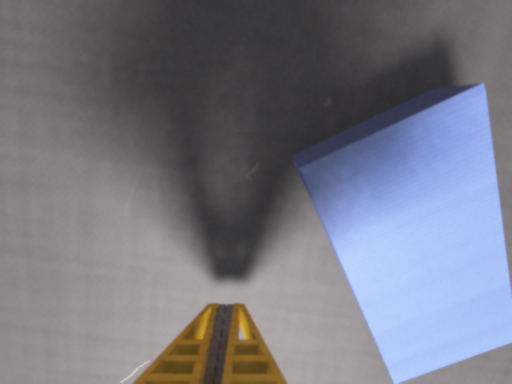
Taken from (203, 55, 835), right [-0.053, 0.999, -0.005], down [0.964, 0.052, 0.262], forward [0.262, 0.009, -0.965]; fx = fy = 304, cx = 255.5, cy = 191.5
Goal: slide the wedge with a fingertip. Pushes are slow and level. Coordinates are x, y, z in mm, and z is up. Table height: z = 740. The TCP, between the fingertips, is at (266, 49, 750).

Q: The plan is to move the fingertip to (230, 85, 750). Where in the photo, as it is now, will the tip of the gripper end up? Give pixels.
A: (353, 210)

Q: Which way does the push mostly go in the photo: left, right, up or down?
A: right

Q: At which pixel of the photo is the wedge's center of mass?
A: (408, 231)

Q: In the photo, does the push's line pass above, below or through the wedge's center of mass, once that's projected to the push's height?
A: Above it

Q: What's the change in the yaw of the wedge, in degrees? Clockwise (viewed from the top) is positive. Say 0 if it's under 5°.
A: 17

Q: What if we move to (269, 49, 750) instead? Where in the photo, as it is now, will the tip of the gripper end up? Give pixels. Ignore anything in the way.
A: (226, 318)

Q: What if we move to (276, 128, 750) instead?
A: (463, 349)
